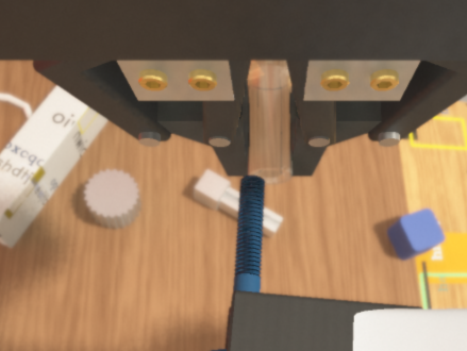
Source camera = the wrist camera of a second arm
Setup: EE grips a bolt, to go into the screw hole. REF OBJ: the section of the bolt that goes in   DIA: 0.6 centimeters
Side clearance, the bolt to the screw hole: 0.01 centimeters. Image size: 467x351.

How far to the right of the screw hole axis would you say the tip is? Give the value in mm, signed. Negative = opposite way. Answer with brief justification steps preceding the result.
Tip at [252, 180], screw hole at [269, 176]
Gap along the axis ≈ 5.6 mm
Pushed straight in, it lands at [252, 158]
Its miss has a component of 17.1 px to the left
Scale that way ≈ 4.08 px/mm
Offset = 17.1 / 4.08 = 4.2 mm
Final answer: -4.2

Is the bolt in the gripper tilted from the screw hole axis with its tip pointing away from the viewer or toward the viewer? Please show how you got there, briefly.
Tip at [252, 180]
20 mm back along its center line: [248, 262]
If it were straight, that would be at [252, 265]
The difference has a component of 2.2 px toward the viewer
At about 0.97 px/mm, that's 2.2 / 0.97 = 2.3 mm
Its rear end leans asin(2.3 / 20) = 7° that way, so its tip points away from the viewer
Final answer: Away

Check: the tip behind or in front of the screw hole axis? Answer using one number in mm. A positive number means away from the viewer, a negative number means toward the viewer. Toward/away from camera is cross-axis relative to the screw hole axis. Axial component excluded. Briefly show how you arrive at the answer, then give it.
Tip at [252, 180], screw hole at [269, 176]
Gap along the axis ≈ 5.6 mm
Pushed straight in, it lands at [252, 158]
Its miss has a component of 18.2 px toward the viewer
Scale that way ≈ 1.63 px/mm
Offset = 18.2 / 1.63 = 11.2 mm
Final answer: -11.2
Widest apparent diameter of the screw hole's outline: 24 px
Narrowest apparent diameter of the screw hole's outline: 9 px
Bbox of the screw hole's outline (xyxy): [257, 172, 282, 181]
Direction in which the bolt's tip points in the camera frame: [0.04, -0.93, 0.35]
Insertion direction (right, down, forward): [-0.01, -0.97, 0.25]
